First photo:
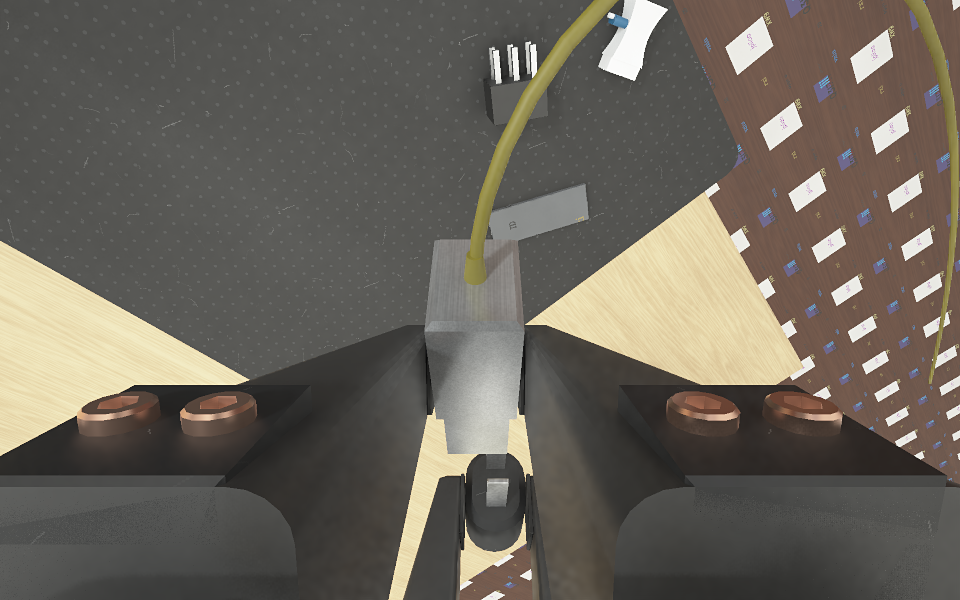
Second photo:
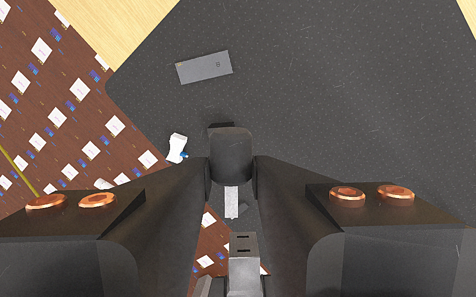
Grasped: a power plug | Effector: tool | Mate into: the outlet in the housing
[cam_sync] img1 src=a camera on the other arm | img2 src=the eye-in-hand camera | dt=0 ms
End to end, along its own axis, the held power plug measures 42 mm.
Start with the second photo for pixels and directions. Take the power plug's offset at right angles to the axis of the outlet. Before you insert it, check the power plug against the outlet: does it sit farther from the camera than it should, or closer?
Closer

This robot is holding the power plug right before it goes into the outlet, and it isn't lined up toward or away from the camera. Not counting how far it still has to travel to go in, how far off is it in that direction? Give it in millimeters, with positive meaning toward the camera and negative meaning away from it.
+3.3 mm

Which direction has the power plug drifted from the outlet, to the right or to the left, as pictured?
It has drifted to the left.

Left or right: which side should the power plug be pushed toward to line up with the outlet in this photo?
right

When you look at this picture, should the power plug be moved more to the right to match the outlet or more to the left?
right
